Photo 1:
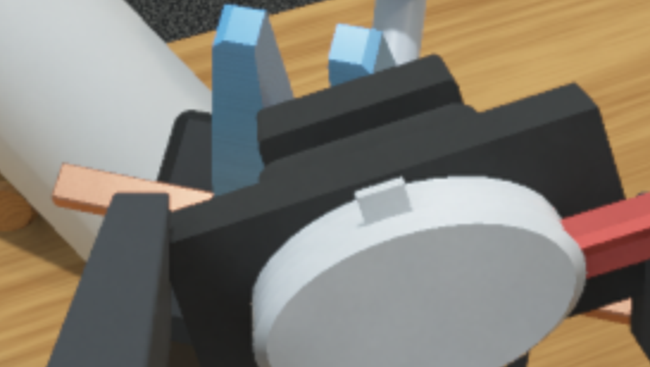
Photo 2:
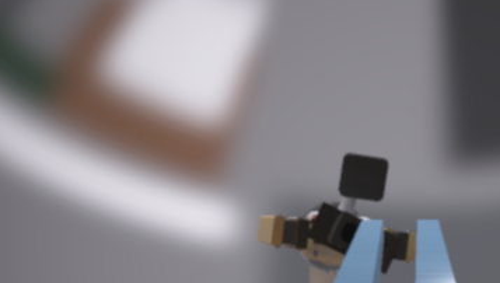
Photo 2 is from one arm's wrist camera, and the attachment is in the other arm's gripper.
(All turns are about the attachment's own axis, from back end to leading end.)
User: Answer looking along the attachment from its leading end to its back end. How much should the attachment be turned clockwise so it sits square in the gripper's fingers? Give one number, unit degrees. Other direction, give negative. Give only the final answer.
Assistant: -18
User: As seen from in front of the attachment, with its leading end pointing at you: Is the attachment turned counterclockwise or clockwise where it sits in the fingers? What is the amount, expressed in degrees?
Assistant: 18° clockwise
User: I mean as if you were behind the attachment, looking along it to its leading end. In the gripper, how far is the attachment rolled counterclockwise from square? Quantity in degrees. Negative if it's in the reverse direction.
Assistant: 18
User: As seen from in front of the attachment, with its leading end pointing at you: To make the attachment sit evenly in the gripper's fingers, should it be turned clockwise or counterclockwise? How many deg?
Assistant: 18° counterclockwise
